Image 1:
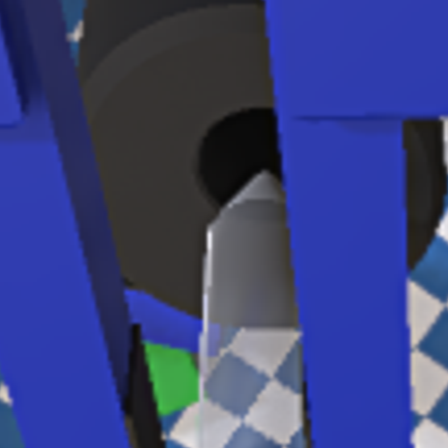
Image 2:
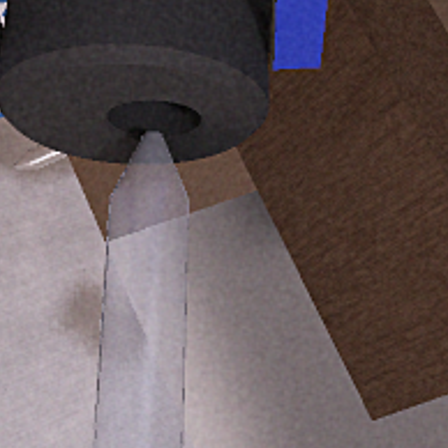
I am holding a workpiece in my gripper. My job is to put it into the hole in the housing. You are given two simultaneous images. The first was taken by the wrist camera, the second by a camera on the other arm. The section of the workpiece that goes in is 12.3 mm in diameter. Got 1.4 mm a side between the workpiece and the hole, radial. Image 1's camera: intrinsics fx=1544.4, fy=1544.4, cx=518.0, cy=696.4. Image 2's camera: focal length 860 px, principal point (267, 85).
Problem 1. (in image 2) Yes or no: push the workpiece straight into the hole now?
Yes. It's lined up and straight, so guide it straight in.

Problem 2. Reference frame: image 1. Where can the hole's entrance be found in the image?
(265, 170)

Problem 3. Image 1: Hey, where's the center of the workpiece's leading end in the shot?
(265, 184)

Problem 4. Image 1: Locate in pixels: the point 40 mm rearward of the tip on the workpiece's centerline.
(261, 436)

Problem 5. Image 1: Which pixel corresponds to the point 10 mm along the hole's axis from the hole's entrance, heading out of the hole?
(265, 225)

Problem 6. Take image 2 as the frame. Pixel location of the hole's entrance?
(154, 121)

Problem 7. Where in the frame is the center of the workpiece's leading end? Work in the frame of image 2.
(152, 135)

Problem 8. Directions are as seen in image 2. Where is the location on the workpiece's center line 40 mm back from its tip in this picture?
(140, 398)

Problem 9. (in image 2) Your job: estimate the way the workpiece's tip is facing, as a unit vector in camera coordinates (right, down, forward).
[-0.02, -0.90, 0.45]

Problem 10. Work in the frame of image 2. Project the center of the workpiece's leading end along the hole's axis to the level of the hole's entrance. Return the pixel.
(153, 121)

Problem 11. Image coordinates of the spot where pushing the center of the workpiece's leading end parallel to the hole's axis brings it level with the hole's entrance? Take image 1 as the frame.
(266, 171)
